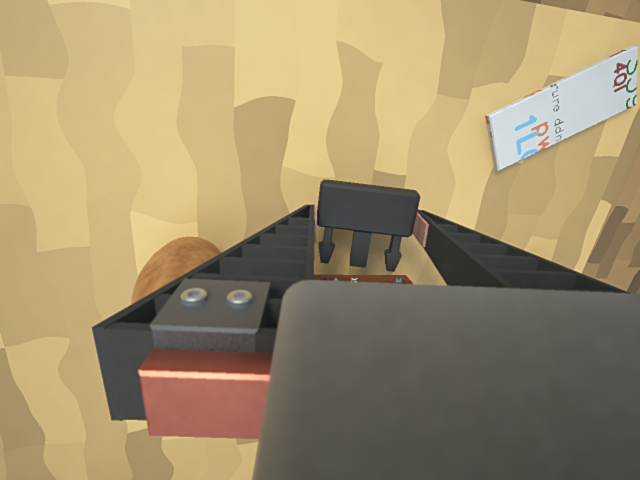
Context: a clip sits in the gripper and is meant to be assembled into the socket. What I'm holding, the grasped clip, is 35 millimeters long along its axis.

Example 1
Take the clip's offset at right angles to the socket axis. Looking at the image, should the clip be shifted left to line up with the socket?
No

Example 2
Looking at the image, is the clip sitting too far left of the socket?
Yes

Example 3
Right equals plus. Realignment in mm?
4.4 mm

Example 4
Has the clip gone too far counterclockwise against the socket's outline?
No

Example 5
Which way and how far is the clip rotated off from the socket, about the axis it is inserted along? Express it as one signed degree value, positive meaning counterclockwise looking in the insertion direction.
-16°

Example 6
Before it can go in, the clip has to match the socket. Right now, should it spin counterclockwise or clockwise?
counterclockwise

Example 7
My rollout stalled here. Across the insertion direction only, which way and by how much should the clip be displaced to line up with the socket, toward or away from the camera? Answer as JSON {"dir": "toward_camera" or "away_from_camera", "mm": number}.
{"dir": "toward_camera", "mm": 13.1}

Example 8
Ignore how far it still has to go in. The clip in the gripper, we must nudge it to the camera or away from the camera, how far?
To the camera, 13.1 mm.

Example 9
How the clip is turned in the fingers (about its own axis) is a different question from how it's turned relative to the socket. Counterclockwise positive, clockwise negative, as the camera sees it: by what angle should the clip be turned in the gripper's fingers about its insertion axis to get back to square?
4°
